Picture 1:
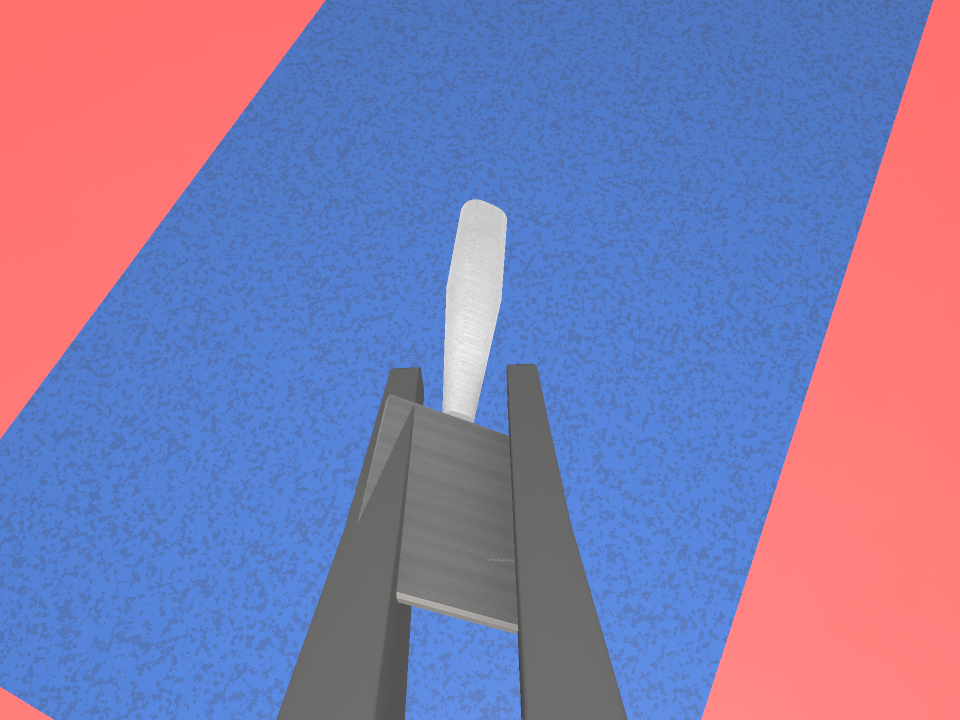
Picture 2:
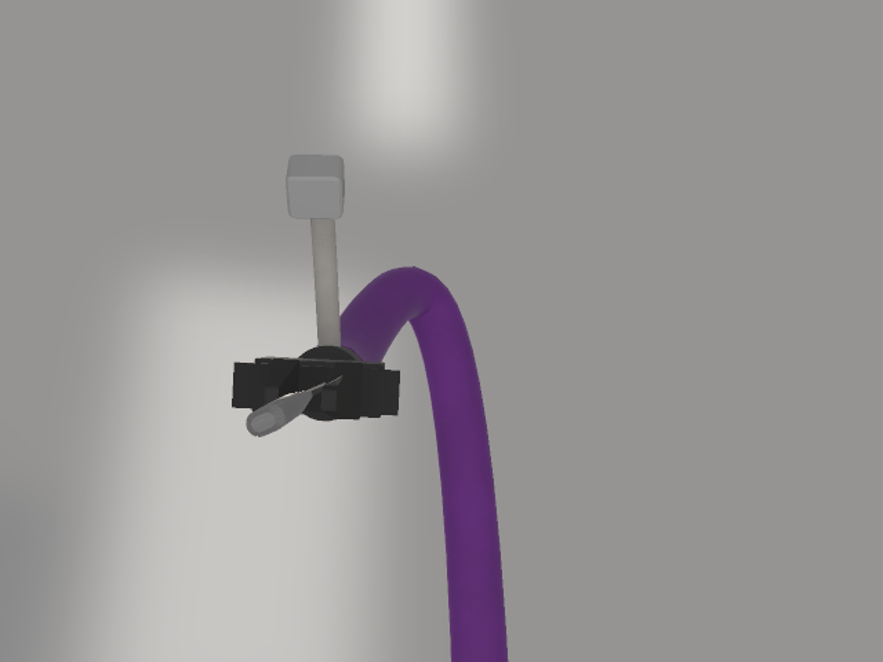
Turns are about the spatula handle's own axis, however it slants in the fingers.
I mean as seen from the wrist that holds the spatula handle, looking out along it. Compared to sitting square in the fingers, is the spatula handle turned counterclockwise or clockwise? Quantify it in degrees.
Clockwise, 26 deg

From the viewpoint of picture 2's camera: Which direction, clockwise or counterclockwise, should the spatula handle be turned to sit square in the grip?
Clockwise

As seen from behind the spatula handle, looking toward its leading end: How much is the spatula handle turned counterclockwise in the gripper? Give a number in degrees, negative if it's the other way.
-26

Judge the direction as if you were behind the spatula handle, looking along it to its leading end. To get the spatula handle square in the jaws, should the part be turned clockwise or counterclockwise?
Counterclockwise
